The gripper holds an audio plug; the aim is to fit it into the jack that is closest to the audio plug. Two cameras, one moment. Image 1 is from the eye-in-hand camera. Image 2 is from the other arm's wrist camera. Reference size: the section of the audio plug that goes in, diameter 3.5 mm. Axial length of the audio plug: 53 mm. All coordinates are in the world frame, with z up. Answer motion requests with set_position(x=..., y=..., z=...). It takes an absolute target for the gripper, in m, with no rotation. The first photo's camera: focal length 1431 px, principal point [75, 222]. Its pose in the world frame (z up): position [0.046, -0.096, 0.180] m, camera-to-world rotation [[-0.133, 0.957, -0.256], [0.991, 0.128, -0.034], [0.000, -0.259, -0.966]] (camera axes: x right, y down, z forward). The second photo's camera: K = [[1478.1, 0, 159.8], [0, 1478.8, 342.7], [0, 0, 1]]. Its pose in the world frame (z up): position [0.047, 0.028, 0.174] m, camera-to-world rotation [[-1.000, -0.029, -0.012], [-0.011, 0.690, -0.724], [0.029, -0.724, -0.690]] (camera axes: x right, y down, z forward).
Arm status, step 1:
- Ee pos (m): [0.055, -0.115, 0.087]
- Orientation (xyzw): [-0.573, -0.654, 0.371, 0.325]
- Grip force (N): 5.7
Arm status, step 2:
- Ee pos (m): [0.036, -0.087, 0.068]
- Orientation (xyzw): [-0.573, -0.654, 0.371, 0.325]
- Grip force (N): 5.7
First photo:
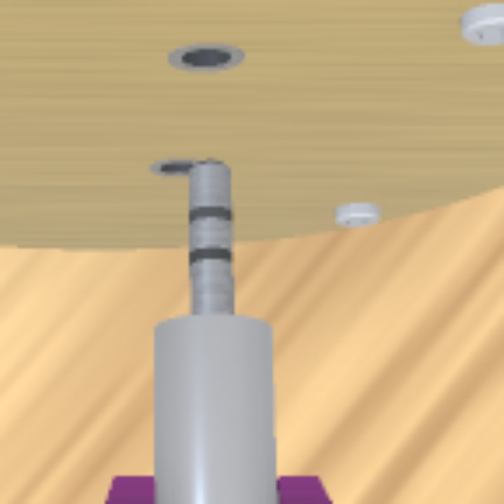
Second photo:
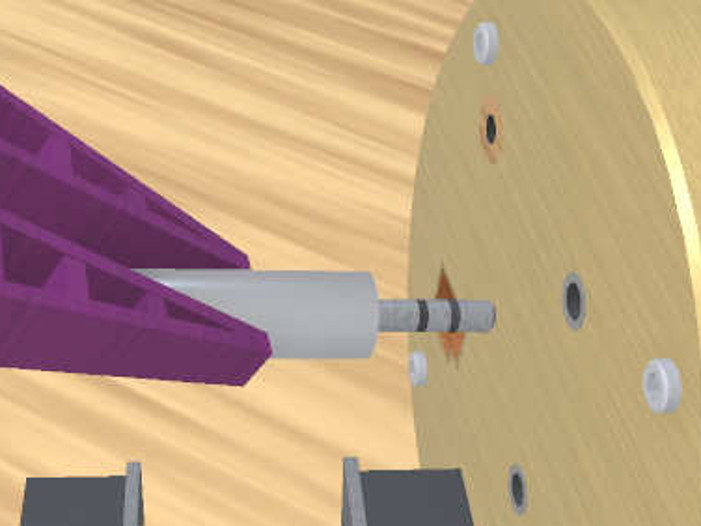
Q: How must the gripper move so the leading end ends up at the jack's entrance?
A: set_position(x=0.027, y=-0.088, z=0.069)
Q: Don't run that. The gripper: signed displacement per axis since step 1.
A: [-0.019, 0.028, -0.019]
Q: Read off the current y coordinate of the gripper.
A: -0.087
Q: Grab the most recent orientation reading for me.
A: [-0.573, -0.654, 0.371, 0.325]
